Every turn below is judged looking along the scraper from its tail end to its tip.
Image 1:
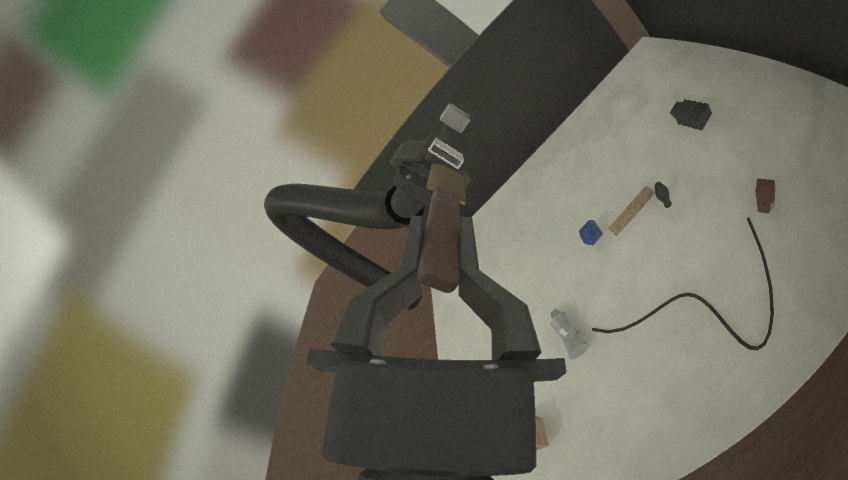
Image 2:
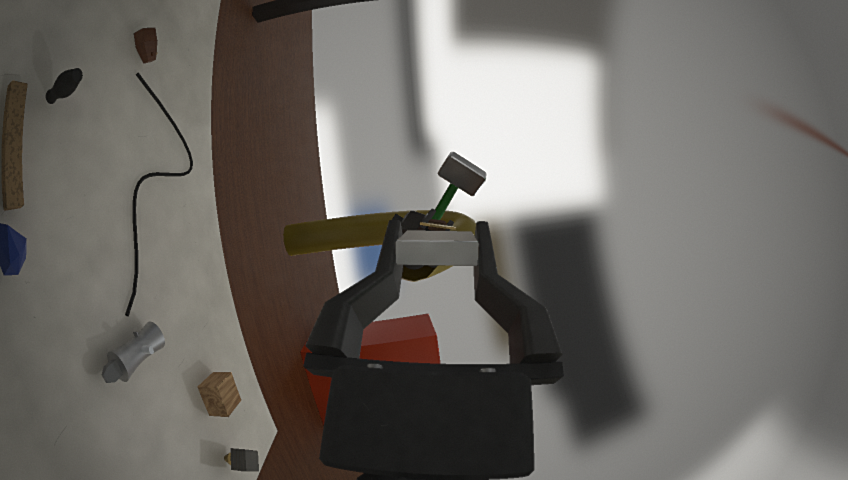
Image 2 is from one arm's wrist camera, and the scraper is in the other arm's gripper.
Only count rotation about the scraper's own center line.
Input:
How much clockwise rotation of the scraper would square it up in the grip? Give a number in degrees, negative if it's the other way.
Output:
-25.0
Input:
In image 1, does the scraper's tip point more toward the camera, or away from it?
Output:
away
